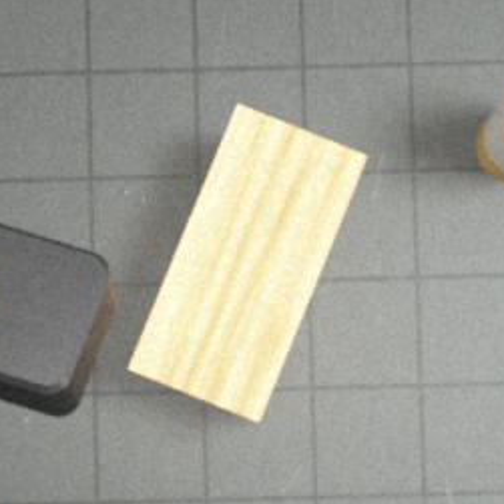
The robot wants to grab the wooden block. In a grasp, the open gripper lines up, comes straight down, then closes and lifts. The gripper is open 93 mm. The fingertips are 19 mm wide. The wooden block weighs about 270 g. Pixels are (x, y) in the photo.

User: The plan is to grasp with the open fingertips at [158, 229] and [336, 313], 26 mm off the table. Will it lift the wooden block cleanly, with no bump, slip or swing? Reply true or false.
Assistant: true
